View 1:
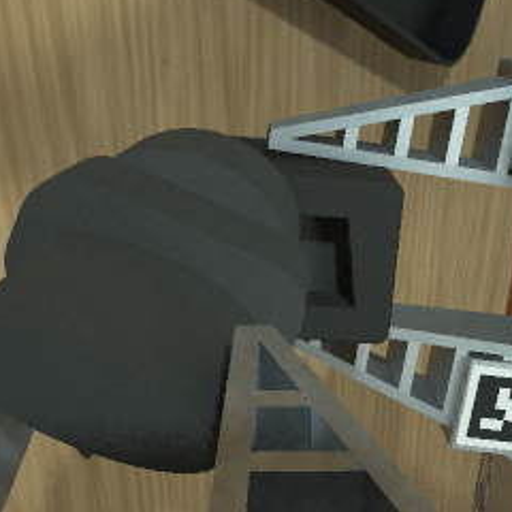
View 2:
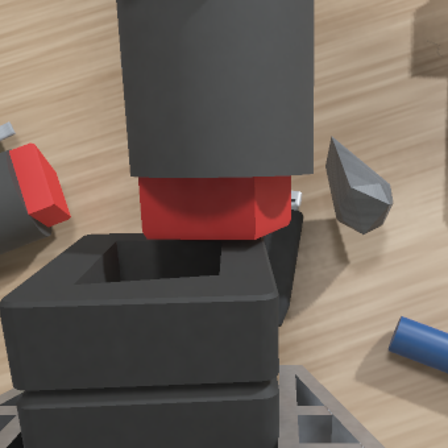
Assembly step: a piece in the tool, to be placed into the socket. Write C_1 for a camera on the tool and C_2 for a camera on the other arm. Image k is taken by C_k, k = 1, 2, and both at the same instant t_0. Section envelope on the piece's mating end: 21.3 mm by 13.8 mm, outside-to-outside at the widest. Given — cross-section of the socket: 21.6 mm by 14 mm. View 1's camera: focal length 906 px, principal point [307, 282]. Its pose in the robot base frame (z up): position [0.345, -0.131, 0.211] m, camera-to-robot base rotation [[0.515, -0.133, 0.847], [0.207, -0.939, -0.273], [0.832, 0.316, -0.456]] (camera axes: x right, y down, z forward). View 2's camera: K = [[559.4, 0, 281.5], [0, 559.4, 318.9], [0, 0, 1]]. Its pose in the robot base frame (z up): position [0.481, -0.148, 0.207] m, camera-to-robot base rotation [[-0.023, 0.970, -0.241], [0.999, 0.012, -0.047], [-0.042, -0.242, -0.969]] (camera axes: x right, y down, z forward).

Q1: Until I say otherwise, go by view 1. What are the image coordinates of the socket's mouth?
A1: [287, 260]

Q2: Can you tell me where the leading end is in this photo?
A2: [210, 205]

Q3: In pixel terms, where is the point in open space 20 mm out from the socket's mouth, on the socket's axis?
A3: [289, 300]

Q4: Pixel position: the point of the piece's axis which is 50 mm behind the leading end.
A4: [138, 312]

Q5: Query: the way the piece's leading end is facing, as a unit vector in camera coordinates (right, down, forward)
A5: [0.03, -0.28, 0.96]

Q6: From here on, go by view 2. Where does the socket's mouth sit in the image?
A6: [160, 257]

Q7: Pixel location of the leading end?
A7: [226, 230]

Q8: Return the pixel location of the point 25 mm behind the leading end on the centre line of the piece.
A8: [219, 28]

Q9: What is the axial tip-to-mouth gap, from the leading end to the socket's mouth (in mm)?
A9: 0.9 mm

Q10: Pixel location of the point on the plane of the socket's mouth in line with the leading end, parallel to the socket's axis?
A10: [227, 236]

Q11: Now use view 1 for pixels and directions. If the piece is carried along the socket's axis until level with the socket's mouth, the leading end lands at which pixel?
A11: [210, 204]

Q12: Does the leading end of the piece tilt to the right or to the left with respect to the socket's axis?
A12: right

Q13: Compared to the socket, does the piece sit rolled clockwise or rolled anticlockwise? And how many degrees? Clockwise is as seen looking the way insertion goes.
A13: clockwise, 20°

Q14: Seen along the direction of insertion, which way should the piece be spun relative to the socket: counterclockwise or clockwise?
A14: It should be spun counterclockwise.

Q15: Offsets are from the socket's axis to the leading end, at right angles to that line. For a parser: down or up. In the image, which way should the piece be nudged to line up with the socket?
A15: down

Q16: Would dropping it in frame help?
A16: Yes

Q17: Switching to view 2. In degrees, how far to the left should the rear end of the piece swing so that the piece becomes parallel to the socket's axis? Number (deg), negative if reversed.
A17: 0
